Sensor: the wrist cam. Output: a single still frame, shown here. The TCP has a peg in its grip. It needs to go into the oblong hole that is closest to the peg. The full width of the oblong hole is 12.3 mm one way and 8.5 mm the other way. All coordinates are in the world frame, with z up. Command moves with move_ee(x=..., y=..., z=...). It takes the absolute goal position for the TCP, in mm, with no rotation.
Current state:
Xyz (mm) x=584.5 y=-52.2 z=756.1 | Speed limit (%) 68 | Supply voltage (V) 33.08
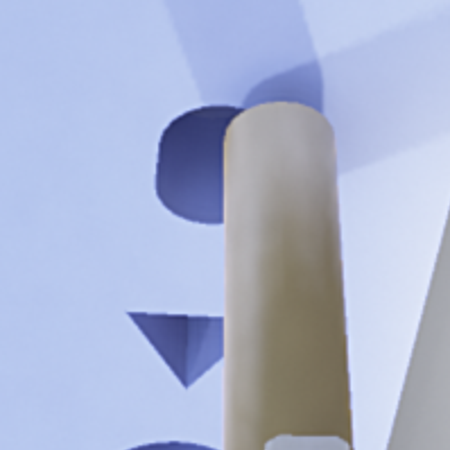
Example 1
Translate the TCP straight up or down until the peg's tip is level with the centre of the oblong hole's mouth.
move_ee(x=584.5, y=-52.2, z=753.9)
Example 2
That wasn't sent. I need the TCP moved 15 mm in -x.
move_ee(x=569.5, y=-52.2, z=756.1)
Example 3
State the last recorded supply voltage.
33.08 V
